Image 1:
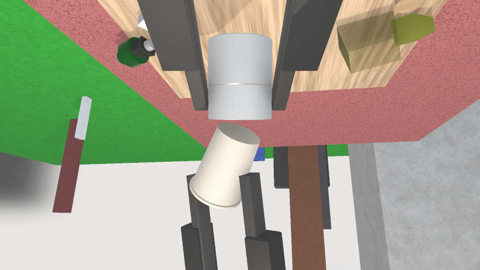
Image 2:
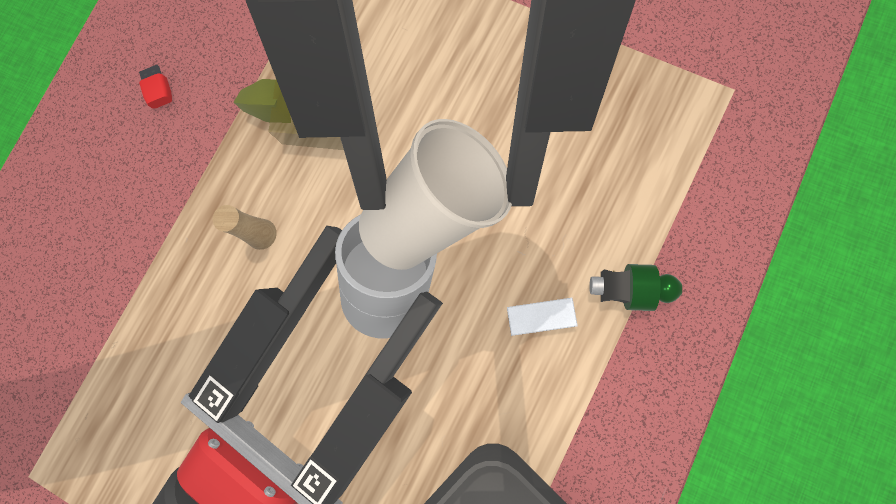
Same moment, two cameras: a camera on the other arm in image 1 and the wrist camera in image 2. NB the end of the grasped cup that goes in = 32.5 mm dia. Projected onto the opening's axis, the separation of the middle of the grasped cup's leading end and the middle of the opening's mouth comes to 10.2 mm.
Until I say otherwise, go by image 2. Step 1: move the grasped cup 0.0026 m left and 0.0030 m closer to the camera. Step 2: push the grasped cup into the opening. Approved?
No. Swing the grasped cup's back end 26° left, pivoting on its tip. Then make that move, and guide it straight in.
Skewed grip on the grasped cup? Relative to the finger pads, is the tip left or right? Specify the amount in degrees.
left, 34°
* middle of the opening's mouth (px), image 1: [240, 118]
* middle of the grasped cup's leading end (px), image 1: [239, 132]
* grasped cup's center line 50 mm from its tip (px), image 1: [216, 188]
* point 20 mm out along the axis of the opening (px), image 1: [240, 147]
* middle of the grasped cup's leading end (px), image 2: [394, 233]
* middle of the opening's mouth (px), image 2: [386, 251]
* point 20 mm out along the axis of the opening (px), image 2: [388, 227]
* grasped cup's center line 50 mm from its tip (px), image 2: [462, 173]
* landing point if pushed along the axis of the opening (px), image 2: [393, 245]
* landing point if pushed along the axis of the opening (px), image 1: [239, 118]
